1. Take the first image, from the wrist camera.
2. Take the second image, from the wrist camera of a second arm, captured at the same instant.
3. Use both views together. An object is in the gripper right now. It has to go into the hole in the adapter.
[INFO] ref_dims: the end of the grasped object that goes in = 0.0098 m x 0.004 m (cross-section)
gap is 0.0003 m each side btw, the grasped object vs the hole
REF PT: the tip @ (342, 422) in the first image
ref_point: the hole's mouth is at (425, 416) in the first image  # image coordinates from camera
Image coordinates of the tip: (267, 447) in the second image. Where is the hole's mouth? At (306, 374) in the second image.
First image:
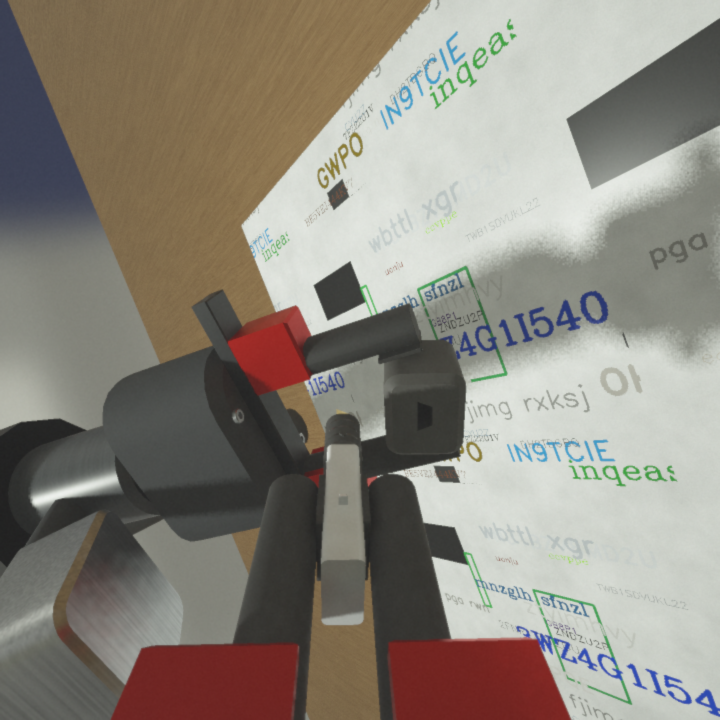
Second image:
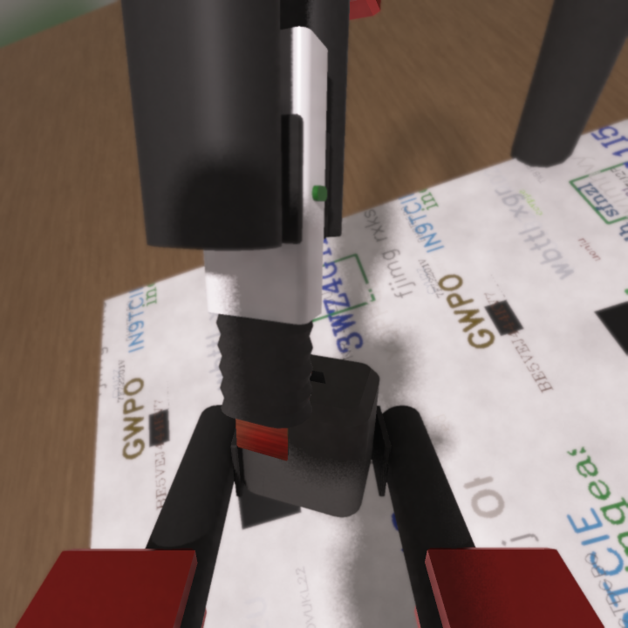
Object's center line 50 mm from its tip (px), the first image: (342, 551)
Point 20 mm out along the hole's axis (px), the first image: (430, 458)
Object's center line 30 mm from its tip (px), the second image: (263, 276)
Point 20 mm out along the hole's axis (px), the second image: (308, 295)
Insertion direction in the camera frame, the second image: [-0.02, 0.93, 0.38]
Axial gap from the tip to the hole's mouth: 0.5 mm
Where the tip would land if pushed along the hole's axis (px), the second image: (267, 449)
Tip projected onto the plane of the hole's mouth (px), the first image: (342, 421)
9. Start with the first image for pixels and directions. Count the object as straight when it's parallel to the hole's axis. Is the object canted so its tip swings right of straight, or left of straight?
Left
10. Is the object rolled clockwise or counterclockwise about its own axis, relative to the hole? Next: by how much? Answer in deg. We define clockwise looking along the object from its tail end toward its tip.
Clockwise, 5°
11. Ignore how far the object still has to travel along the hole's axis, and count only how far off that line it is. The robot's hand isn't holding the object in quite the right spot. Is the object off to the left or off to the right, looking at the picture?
It's off to the left.
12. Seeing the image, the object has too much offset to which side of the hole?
The left
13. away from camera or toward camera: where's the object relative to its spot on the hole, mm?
away from camera, 2.6 mm
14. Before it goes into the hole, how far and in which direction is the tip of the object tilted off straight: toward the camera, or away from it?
3° away from the camera
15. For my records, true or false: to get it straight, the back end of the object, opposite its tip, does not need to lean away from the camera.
False
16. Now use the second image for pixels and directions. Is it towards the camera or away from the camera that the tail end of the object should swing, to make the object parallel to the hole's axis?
Towards
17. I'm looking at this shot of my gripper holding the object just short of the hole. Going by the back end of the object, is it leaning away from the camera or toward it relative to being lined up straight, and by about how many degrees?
Away from the camera, 6°
